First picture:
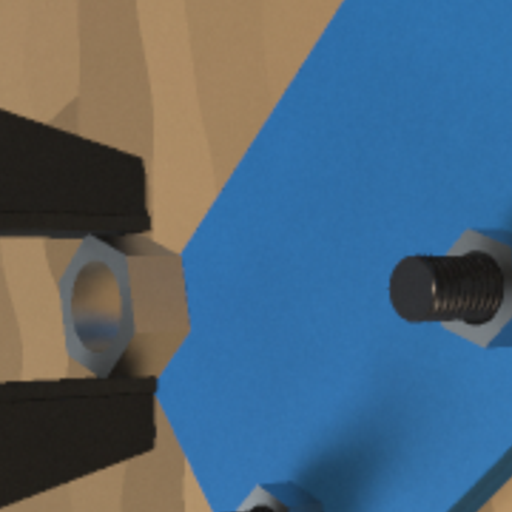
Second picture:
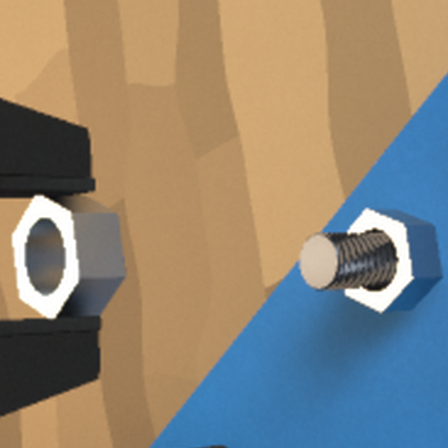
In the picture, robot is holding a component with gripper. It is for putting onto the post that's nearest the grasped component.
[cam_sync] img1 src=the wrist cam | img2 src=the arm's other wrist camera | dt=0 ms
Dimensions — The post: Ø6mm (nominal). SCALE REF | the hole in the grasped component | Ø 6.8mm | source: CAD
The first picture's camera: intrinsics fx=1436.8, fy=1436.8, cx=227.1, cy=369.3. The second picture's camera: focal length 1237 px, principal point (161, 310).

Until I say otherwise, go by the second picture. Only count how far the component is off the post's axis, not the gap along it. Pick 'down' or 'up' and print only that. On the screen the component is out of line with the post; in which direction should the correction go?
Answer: down

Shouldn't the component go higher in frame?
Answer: No
